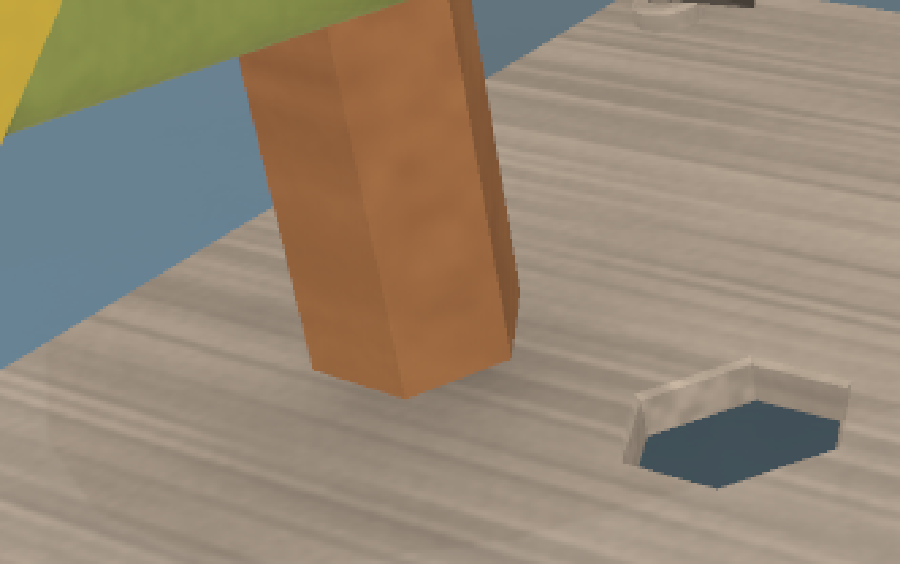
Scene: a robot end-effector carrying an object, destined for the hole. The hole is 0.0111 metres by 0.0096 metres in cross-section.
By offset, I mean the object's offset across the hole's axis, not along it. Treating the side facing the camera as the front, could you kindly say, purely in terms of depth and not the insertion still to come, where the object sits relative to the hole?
Behind it
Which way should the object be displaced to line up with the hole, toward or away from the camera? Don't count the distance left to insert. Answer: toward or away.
toward
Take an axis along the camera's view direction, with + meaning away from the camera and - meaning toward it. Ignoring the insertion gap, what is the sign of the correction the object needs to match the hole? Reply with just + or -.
-
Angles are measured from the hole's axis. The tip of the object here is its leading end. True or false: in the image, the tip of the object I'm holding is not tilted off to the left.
False
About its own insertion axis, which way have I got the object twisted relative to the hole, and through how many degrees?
Counterclockwise, through 5 degrees.
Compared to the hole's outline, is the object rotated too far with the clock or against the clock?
against
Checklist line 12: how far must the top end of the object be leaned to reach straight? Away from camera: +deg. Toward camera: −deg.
8°
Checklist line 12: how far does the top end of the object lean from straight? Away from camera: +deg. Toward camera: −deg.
-8°
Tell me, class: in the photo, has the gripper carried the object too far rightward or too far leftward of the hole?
It has carried it too far leftward.
